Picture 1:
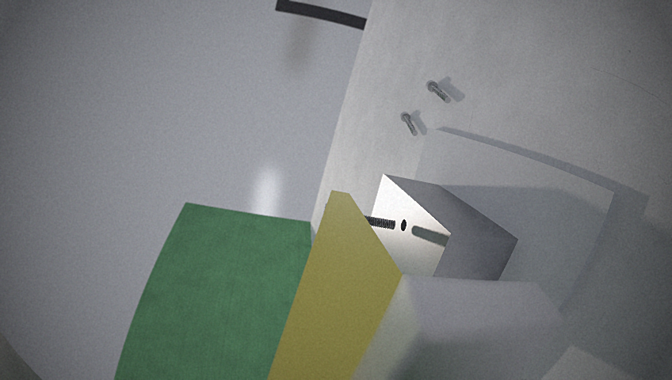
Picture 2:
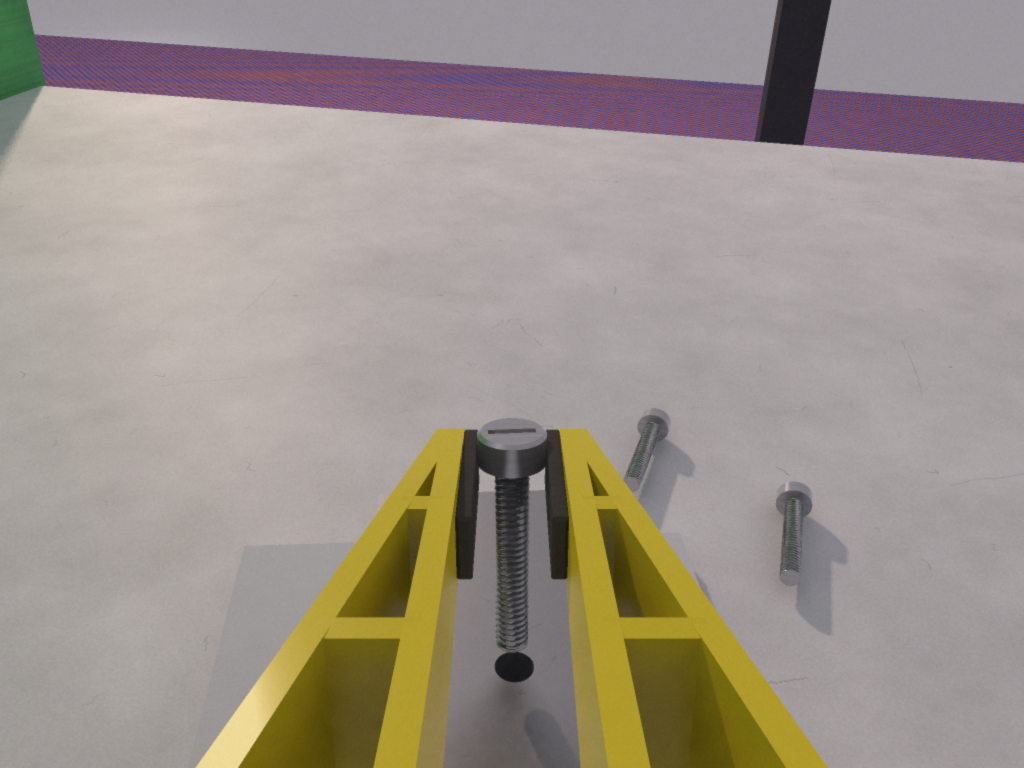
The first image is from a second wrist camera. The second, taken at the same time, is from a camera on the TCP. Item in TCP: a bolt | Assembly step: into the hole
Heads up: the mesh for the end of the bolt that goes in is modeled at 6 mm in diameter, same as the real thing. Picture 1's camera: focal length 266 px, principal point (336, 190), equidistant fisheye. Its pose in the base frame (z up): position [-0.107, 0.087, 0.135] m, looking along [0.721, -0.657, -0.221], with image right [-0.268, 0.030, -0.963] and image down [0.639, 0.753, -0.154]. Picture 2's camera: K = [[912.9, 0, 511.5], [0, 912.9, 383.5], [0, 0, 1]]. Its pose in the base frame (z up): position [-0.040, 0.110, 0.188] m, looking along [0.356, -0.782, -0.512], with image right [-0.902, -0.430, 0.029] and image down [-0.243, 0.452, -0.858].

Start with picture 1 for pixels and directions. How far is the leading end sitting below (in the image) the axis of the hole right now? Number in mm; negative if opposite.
1

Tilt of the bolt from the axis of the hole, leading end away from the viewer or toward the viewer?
toward

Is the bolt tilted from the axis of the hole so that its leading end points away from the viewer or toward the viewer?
toward
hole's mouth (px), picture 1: (403, 225)
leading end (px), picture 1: (394, 225)
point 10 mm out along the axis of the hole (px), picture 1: (388, 223)
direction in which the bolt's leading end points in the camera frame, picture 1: [0.98, 0.18, 0.08]
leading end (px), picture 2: (511, 642)
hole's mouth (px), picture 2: (514, 666)
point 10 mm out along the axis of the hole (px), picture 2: (516, 627)
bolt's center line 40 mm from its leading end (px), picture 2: (511, 442)
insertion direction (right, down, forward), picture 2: [-0.03, 0.86, 0.51]
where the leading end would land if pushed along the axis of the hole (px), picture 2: (511, 666)
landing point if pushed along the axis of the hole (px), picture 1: (403, 226)
